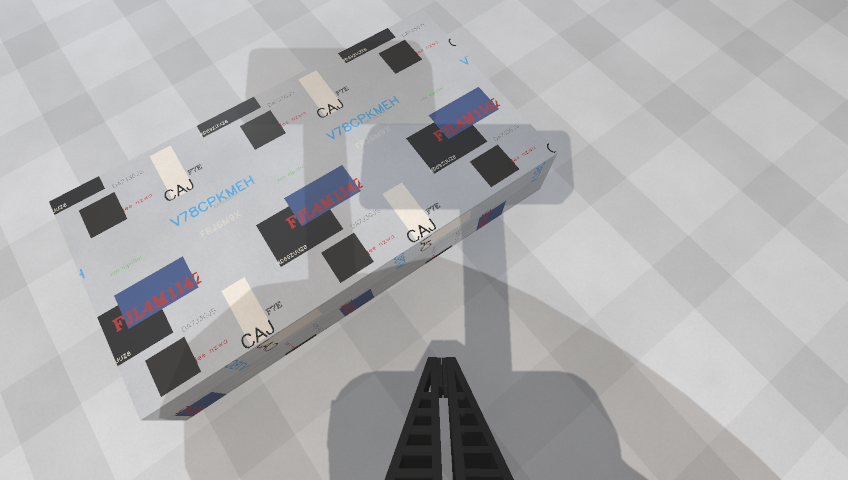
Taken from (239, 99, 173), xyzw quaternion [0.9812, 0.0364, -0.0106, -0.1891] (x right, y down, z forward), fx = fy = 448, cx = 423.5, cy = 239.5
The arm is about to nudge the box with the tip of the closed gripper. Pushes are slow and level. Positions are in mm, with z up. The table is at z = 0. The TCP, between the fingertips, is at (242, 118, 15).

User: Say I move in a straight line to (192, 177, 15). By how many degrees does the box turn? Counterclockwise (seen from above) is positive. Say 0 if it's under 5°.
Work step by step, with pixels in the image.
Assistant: The push goes from (441, 362) to (323, 198).
In the image, it goes mostly up.
The center of mass is at (316, 194).
The push's line passes through the center of mass.
Pushing up, through the center of mass, slides it with almost no turn.
Answer: 0
